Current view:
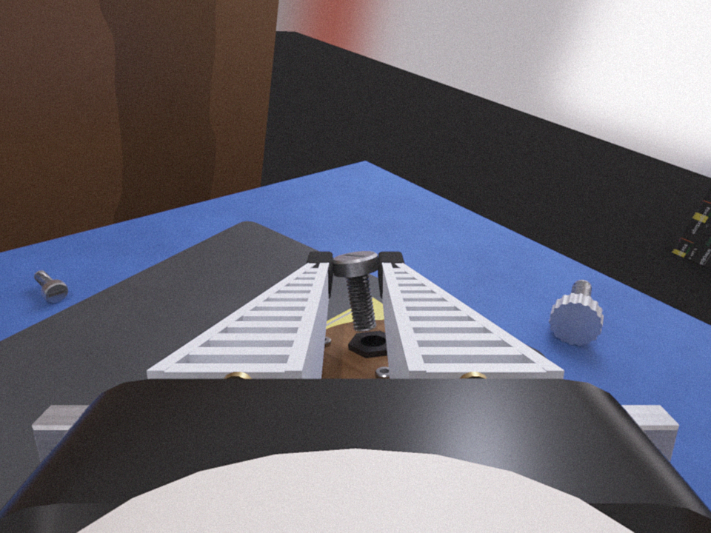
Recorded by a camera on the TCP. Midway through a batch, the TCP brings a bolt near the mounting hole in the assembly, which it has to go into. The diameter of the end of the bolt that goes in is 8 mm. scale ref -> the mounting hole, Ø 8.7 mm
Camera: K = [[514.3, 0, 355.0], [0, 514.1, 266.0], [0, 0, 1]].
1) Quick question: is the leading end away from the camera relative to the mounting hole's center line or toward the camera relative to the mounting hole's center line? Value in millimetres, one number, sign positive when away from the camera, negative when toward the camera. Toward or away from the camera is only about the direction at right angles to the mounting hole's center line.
2.6
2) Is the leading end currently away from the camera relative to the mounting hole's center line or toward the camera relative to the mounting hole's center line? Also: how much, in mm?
2.6 mm away
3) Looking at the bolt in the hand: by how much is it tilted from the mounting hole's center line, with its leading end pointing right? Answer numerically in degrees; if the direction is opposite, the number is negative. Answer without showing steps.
6.9
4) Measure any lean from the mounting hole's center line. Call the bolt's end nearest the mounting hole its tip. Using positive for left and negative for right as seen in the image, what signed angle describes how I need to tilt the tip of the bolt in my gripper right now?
6.9°
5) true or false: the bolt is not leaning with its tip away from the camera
true
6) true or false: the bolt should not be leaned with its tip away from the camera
false
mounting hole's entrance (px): (373, 340)
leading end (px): (365, 327)
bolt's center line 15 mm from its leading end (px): (358, 285)
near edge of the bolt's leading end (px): (364, 331)
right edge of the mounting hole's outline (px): (386, 340)
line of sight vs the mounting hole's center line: 64.1°
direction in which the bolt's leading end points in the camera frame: [0.15, 0.97, 0.21]
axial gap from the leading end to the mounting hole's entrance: 3.6 mm
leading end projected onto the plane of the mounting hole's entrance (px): (365, 337)
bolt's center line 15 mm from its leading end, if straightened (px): (364, 285)
